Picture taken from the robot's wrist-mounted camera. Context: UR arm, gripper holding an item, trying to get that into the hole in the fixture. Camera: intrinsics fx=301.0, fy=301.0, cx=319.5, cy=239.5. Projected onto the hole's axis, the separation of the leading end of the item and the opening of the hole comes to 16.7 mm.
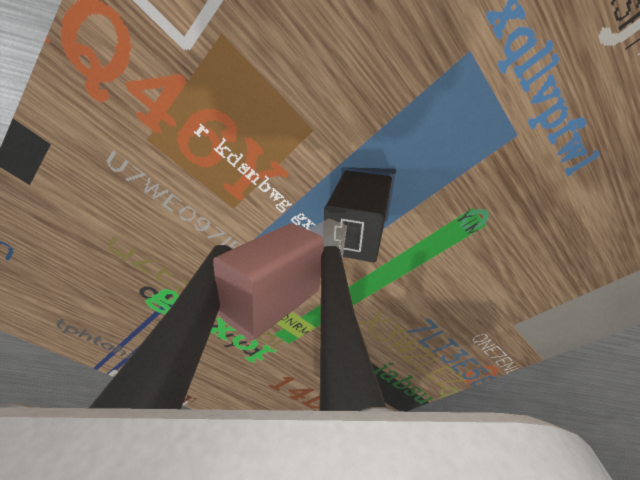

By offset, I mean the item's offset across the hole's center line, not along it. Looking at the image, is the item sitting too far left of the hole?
Yes
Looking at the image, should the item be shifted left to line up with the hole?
No
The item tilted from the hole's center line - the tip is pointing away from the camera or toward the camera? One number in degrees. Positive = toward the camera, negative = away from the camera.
-3
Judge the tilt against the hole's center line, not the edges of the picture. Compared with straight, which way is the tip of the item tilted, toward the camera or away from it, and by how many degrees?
Away from the camera, 3°
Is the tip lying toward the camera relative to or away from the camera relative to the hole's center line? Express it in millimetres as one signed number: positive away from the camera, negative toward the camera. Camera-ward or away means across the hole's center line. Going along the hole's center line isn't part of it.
-9
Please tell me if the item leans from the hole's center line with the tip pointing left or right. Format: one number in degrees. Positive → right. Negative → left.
23
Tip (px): [336, 238]
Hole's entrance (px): [351, 235]
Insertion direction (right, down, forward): [0.27, -0.56, 0.78]
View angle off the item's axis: 41 degrees
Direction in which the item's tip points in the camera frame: [0.60, -0.34, 0.72]
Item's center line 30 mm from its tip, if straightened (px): [306, 311]
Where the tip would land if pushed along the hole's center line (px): [347, 212]
